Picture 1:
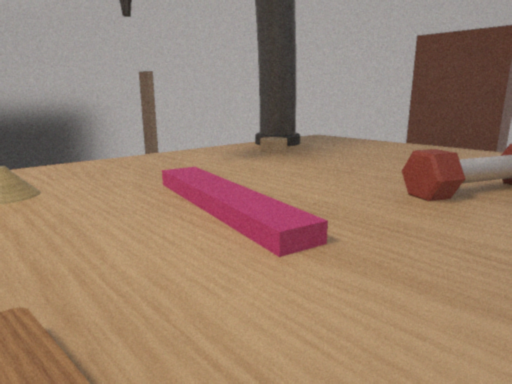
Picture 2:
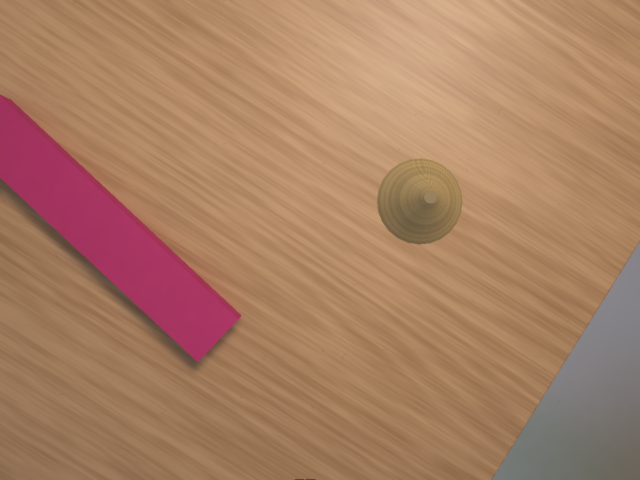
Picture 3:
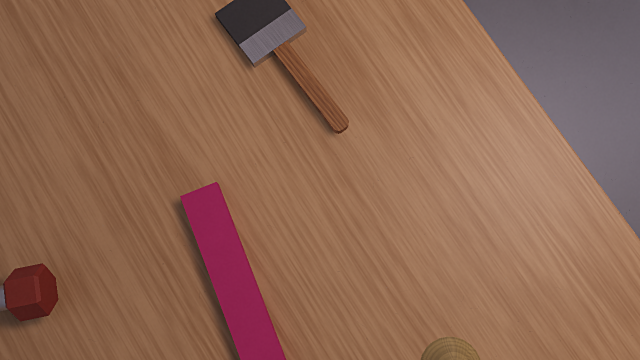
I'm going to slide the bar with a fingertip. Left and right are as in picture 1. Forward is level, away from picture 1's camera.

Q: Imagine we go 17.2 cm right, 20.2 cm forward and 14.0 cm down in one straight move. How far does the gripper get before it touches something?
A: All the way
